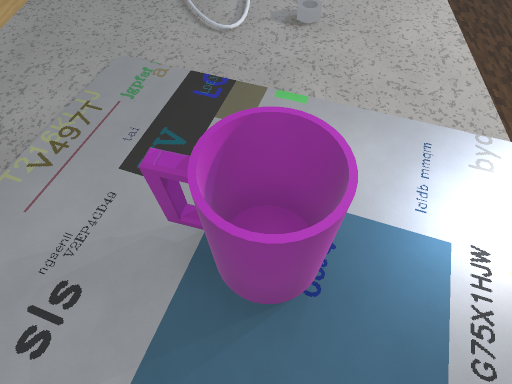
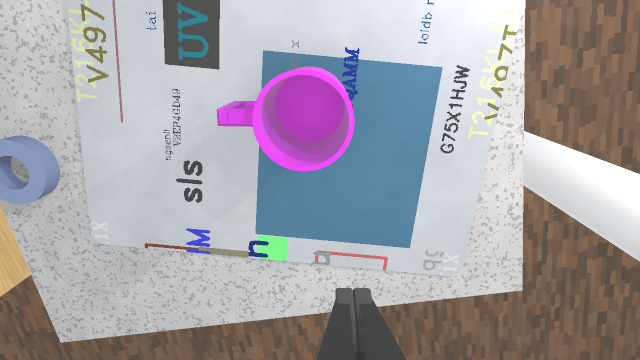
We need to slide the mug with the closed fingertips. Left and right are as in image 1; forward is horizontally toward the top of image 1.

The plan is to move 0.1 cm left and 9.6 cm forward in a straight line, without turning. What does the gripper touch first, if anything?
Nothing
